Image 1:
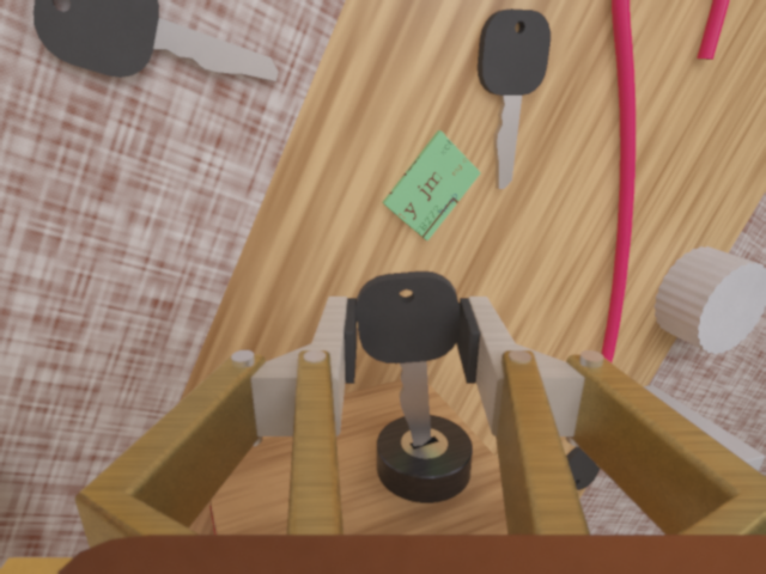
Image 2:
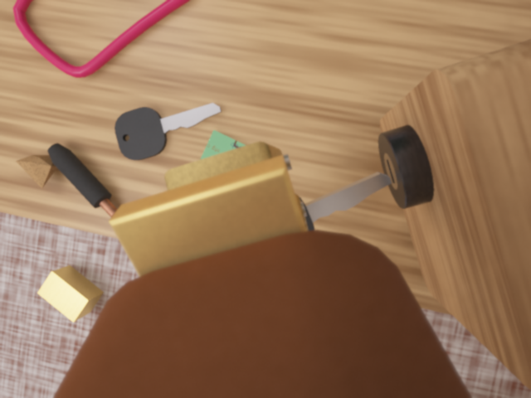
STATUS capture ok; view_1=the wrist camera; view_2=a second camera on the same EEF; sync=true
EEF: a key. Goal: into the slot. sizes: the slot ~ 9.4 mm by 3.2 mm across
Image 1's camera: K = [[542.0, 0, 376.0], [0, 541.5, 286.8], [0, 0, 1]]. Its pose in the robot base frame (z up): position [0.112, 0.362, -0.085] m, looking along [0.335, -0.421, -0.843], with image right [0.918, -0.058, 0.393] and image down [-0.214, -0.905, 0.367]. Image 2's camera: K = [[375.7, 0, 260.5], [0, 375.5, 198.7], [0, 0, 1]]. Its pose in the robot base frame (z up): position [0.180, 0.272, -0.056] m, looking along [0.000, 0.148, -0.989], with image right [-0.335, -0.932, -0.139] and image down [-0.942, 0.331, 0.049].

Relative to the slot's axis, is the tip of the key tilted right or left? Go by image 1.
right
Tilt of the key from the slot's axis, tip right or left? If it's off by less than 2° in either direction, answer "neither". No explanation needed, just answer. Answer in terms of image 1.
right
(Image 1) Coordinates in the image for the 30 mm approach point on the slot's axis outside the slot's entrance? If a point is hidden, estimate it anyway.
(427, 361)
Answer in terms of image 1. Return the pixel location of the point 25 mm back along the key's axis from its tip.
(412, 381)
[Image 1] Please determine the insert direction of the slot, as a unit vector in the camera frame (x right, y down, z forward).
[0.01, 0.92, 0.40]
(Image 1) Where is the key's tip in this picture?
(417, 442)
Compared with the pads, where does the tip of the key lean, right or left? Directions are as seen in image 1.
right
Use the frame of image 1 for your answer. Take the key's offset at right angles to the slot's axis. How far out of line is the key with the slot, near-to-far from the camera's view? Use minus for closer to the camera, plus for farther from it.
-2 mm
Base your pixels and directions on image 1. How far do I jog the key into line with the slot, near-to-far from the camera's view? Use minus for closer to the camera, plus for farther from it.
+2 mm
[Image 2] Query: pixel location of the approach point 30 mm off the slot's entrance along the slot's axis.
(315, 193)
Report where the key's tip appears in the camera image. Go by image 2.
(389, 179)
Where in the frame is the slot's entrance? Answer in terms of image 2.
(390, 171)
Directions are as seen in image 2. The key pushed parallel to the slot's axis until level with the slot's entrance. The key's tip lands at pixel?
(393, 178)
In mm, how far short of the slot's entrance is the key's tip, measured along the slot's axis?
1 mm
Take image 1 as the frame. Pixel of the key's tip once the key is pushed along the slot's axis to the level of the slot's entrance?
(417, 446)
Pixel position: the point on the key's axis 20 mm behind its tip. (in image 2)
(341, 200)
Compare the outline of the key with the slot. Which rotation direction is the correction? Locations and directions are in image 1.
Counterclockwise
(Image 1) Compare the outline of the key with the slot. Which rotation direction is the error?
Clockwise
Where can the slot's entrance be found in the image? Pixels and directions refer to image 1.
(424, 442)
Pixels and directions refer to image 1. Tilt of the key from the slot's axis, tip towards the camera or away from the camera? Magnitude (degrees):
8° away
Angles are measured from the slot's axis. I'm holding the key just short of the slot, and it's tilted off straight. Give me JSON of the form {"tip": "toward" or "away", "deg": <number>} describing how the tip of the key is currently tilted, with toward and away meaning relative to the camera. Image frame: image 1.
{"tip": "away", "deg": 8}
